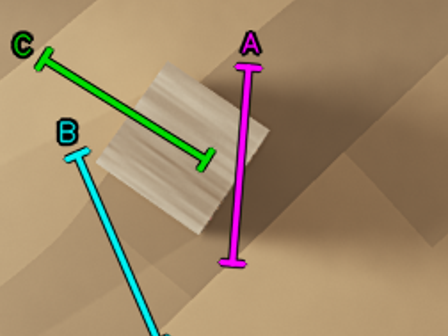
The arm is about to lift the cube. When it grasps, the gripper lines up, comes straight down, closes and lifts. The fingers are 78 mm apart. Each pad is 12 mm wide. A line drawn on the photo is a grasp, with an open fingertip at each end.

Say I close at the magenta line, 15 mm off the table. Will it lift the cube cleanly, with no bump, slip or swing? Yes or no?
No
